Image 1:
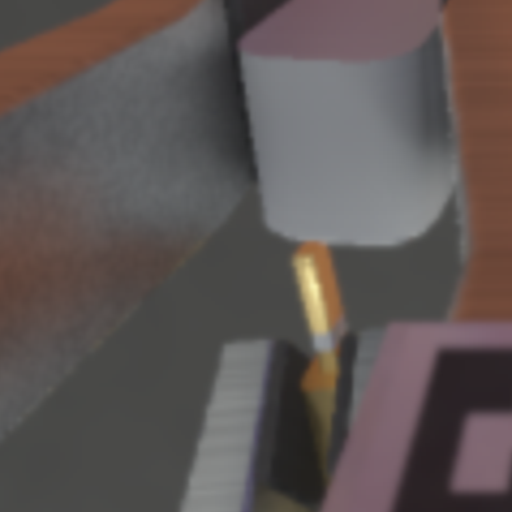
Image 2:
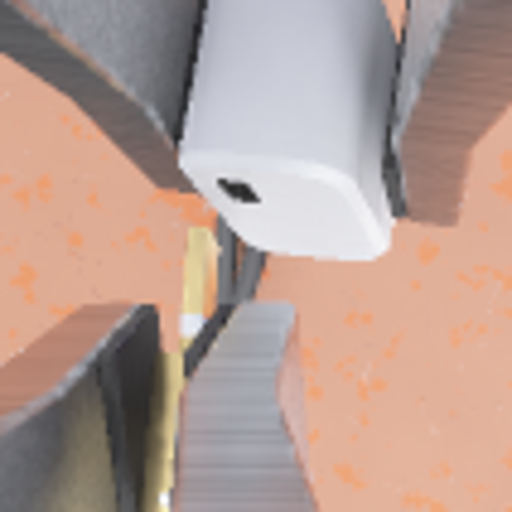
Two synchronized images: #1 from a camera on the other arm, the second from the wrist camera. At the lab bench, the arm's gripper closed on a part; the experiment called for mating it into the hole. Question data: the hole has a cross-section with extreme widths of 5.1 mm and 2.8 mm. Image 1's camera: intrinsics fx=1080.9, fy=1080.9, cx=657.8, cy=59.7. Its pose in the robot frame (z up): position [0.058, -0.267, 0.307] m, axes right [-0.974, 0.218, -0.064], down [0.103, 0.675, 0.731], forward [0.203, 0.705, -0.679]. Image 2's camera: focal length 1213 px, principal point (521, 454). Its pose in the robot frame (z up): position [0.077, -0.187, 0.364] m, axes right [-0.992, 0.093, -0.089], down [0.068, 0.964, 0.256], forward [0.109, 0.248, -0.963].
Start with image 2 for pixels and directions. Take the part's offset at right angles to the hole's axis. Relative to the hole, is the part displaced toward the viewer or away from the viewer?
Away from the viewer
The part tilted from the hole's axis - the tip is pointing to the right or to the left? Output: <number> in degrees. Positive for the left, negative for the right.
5.7
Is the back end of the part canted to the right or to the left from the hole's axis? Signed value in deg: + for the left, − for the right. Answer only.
-5.7
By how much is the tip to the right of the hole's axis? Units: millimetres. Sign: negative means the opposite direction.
-2.5
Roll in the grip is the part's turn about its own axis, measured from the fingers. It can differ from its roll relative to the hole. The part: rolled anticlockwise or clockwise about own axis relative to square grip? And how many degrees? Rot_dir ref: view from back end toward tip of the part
Unclear from this view: somewhere between 14.0° clockwise and 34.0° anticlockwise. A closer look or another angle would help.
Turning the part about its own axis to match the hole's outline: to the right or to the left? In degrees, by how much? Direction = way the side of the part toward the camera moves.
Unclear from this view: probably between 25.0° left and 23.0° right. A closer look or another angle would help.
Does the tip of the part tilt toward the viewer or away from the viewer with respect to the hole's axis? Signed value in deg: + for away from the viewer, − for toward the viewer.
7.5
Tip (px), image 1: (309, 247)
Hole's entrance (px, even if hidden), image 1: (329, 211)
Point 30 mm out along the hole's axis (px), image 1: (358, 440)
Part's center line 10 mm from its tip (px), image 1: (329, 330)
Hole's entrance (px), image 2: (238, 191)
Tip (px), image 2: (203, 237)
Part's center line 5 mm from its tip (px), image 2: (200, 284)
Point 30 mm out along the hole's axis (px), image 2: (186, 491)
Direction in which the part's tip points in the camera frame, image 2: [0.00, -0.97, 0.26]
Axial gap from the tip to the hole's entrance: 4.9 mm
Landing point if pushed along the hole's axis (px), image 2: (212, 190)
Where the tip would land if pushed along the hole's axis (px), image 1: (304, 207)
